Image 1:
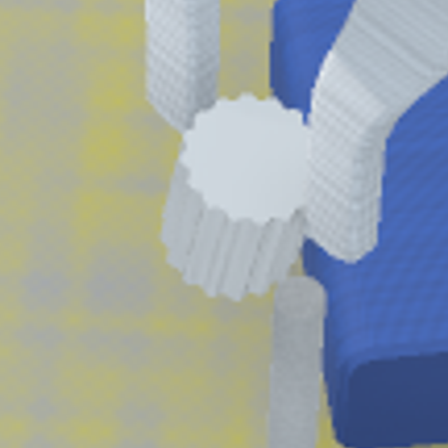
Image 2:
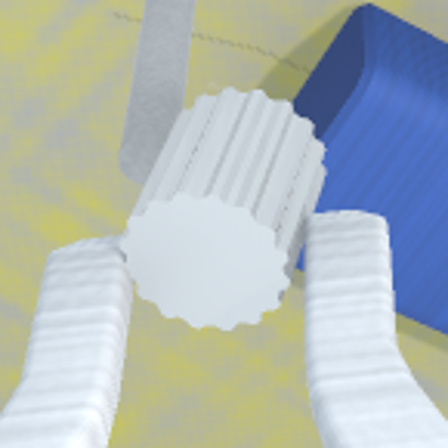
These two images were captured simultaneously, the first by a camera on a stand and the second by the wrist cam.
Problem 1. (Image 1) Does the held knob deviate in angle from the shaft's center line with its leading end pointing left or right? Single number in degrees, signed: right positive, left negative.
-7.7
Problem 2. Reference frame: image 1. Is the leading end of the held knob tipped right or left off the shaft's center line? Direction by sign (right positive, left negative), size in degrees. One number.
-7.7
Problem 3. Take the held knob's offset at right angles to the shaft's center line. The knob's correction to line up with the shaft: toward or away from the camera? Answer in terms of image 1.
Toward
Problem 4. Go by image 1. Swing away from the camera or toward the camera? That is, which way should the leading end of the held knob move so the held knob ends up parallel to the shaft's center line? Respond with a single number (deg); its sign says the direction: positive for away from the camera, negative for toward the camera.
-8.3
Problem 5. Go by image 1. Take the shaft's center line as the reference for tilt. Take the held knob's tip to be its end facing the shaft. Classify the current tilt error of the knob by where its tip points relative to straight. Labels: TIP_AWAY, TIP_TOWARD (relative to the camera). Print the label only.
TIP_AWAY
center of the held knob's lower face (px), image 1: [230, 236]
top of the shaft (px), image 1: [299, 296]
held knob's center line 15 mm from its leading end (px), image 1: [251, 165]
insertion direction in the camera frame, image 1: [-0.06, 0.57, 0.82]
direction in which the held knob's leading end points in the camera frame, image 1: [-0.19, 0.43, 0.88]
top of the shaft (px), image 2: [147, 161]
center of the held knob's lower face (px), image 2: [248, 154]
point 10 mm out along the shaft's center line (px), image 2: [138, 225]
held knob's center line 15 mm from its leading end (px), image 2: [208, 253]
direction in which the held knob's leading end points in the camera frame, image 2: [0.10, -0.57, 0.82]
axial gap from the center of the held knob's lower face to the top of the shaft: 2 mm
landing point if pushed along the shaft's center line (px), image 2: [249, 145]
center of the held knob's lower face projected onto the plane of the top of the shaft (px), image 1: [229, 245]
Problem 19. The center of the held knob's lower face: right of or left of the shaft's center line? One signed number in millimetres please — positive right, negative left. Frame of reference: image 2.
9
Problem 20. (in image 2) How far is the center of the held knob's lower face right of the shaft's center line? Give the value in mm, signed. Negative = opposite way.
9
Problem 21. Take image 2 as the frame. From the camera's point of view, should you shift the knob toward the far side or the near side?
The far side
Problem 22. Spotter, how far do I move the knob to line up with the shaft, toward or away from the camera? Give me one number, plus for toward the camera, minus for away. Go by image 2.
-3 mm
